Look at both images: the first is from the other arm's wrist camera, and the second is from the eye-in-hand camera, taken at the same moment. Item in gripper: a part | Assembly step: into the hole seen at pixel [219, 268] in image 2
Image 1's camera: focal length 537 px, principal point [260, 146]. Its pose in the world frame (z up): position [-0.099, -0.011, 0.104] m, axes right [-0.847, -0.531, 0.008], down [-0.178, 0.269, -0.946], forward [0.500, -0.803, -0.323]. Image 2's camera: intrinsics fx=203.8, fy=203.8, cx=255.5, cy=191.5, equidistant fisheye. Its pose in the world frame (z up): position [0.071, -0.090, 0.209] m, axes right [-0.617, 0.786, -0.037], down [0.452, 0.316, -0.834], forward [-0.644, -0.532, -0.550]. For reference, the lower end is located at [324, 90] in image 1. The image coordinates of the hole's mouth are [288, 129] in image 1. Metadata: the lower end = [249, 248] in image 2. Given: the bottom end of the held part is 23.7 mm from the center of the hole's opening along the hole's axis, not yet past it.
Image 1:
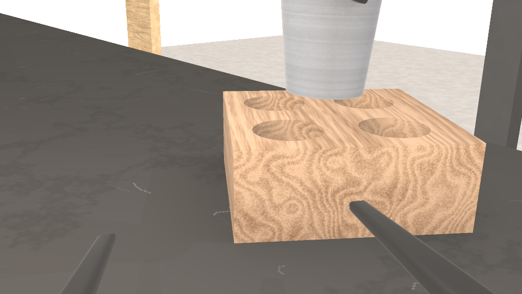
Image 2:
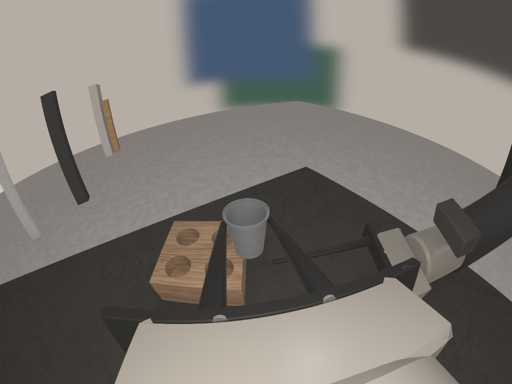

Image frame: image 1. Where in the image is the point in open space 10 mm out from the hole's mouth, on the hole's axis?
[288, 106]

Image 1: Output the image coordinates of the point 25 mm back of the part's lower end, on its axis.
[329, 16]

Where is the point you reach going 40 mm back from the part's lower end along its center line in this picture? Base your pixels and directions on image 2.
[246, 215]

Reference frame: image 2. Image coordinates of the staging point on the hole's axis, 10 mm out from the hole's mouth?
[217, 262]

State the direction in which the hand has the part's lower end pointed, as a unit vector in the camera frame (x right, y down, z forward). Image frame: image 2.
[0.04, 0.85, 0.53]

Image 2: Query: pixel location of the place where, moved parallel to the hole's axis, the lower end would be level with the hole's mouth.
[250, 263]

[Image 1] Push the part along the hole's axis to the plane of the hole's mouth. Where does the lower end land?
[321, 155]

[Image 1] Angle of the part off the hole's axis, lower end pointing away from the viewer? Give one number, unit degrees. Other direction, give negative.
-1

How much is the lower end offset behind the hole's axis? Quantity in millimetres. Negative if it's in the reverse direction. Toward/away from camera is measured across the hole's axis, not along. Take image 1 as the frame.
-30.1

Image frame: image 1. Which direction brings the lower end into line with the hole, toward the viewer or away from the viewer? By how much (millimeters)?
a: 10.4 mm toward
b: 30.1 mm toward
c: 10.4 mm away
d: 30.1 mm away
d

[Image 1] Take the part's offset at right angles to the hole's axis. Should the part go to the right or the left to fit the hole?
It should go to the left.

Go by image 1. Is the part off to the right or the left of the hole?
It's off to the right.
